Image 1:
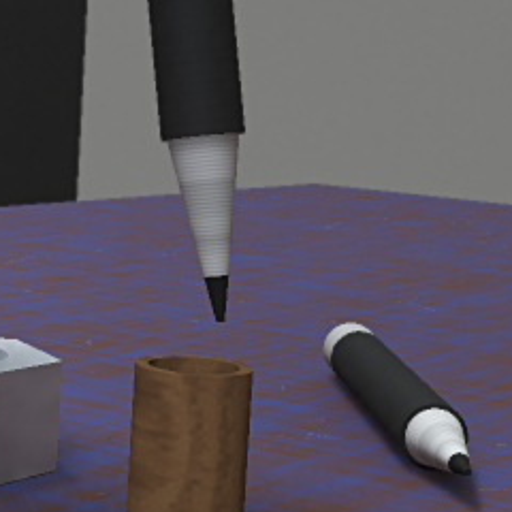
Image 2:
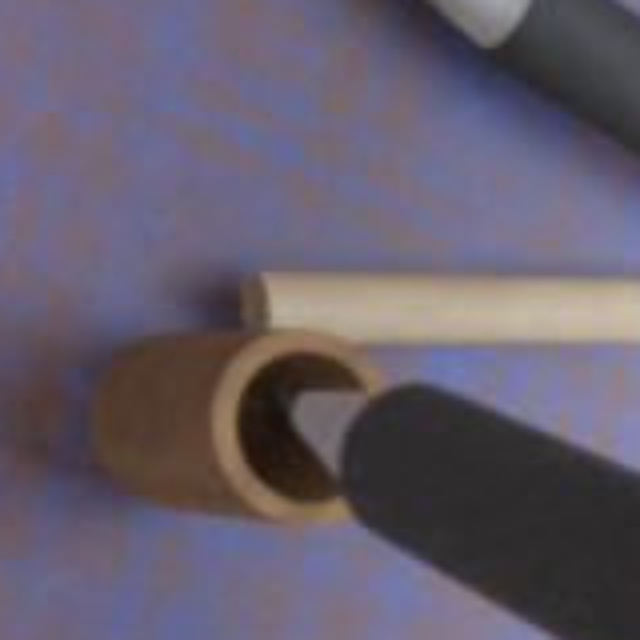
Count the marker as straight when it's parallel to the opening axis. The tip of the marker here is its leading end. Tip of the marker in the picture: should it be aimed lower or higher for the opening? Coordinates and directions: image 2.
lower
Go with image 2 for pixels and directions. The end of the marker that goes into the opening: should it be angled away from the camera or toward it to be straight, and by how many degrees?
Toward the camera, 3°
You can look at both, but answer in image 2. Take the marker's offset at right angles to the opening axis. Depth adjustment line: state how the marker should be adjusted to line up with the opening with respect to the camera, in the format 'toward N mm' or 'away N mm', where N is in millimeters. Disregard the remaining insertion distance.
away 4.9 mm
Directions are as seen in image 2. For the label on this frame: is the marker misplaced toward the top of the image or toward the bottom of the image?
Top
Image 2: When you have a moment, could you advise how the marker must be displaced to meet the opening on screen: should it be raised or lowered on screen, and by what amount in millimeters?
Lowered, 2.5 mm
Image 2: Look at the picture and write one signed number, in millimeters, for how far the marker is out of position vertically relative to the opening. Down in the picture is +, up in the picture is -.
-2.5 mm
